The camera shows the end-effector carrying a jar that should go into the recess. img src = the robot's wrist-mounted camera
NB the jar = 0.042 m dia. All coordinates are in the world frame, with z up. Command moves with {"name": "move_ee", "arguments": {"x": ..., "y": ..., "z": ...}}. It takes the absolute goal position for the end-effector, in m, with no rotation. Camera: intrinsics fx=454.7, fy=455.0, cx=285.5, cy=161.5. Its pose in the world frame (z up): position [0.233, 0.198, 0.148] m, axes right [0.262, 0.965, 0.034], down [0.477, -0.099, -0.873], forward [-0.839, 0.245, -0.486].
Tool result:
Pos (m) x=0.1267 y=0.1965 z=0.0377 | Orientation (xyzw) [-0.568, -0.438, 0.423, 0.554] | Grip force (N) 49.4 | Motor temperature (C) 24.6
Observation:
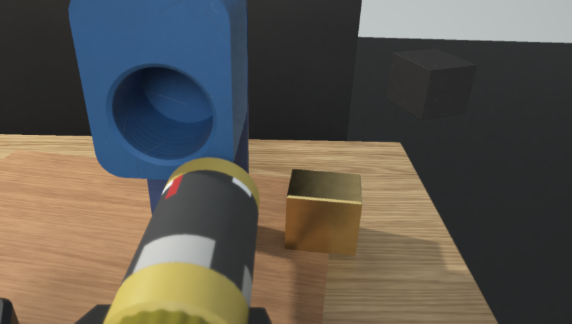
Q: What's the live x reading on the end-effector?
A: 0.1267
